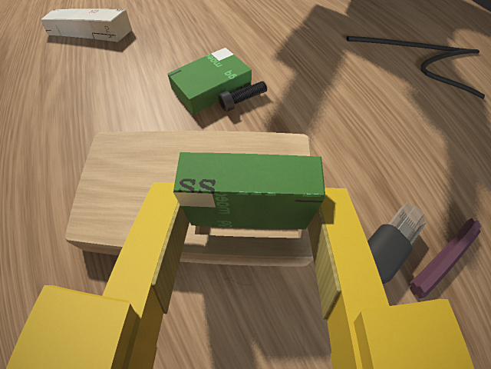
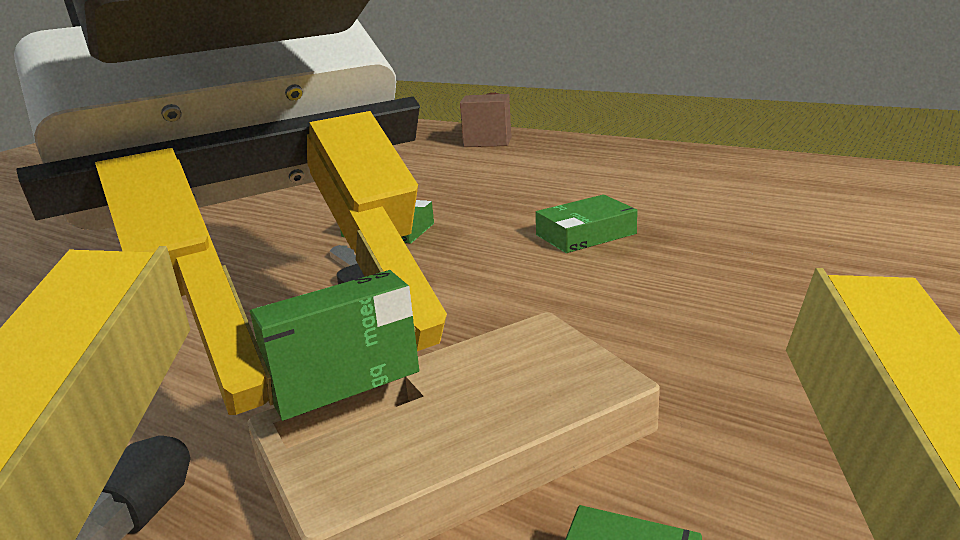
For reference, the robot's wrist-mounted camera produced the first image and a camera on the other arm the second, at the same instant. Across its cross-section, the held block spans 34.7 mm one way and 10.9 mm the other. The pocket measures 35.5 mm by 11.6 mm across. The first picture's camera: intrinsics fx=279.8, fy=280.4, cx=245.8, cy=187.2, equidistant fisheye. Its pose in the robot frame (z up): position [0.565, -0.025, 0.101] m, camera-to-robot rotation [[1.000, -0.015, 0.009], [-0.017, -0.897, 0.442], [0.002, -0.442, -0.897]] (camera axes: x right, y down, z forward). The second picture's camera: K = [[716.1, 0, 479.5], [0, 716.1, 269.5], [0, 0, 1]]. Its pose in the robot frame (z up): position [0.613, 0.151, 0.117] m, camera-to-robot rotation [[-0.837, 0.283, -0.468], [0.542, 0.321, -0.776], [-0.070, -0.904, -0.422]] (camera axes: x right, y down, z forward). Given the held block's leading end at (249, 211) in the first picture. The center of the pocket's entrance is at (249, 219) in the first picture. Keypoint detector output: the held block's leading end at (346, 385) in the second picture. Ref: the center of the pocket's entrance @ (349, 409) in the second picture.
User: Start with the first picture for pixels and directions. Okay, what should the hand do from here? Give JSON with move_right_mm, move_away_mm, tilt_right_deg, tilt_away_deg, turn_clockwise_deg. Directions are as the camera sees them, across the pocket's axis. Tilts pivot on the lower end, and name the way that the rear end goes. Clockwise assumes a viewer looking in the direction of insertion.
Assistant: {"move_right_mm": 0.1, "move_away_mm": -0.1, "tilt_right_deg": 0, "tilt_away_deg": 0, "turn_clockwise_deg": 0}
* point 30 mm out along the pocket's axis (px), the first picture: (250, 176)
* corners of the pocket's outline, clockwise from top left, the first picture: (198, 201), (301, 205), (302, 237), (194, 234)
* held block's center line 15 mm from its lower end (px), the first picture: (249, 190)
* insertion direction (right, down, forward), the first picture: [0.00, 0.44, 0.90]
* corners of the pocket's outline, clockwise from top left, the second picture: (272, 423), (405, 375), (424, 396), (286, 448)
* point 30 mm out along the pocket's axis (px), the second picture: (330, 302)
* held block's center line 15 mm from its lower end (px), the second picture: (336, 332)
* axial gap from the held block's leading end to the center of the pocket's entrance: 7 mm
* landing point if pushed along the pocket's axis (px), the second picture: (350, 409)
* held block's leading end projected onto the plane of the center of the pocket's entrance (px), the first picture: (248, 219)
